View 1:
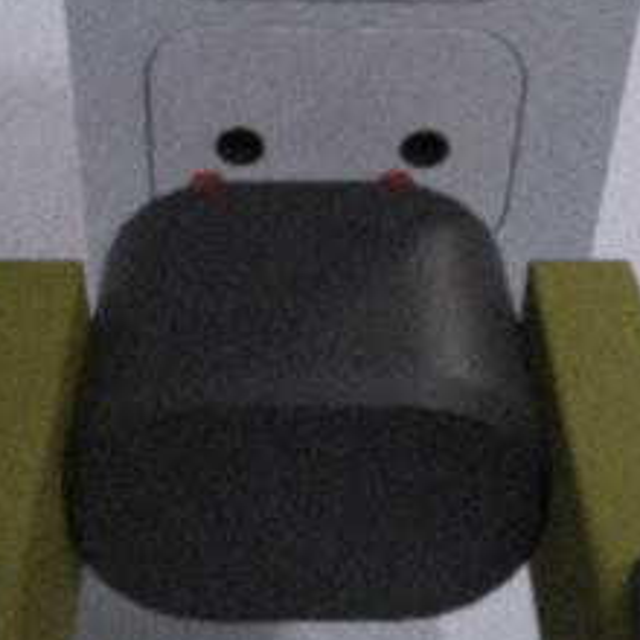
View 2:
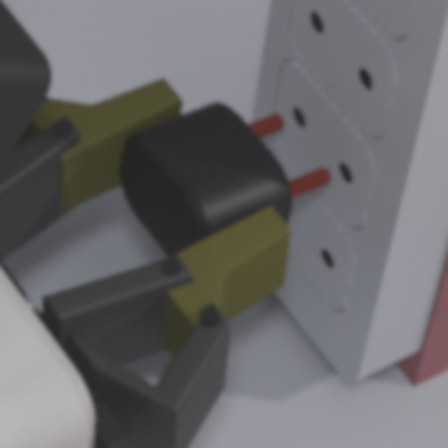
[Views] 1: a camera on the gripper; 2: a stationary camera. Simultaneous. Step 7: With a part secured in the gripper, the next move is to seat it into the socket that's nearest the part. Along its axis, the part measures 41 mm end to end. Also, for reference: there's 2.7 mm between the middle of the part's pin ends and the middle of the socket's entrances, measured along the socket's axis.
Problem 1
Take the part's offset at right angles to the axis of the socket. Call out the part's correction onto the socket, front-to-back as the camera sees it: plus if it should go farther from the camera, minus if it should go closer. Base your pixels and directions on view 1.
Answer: -2.5 mm
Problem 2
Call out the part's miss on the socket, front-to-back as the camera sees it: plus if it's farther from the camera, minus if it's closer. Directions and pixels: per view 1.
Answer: +2.5 mm
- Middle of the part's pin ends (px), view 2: (303, 147)
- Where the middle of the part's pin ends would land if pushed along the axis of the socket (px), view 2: (313, 143)
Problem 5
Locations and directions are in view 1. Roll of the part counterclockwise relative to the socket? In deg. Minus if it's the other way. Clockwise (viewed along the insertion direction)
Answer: 1
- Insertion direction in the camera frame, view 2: [0.86, -0.41, 0.29]
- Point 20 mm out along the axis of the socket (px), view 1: (338, 293)
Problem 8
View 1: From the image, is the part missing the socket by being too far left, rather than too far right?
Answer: Yes
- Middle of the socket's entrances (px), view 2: (322, 144)
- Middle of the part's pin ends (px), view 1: (301, 185)
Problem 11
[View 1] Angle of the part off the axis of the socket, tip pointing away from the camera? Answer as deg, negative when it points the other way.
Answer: 6
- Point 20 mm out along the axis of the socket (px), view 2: (250, 178)
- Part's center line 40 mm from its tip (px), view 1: (307, 512)
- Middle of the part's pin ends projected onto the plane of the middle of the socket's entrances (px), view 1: (301, 167)
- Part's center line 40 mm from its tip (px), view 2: (161, 204)
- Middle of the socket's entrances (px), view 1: (332, 148)
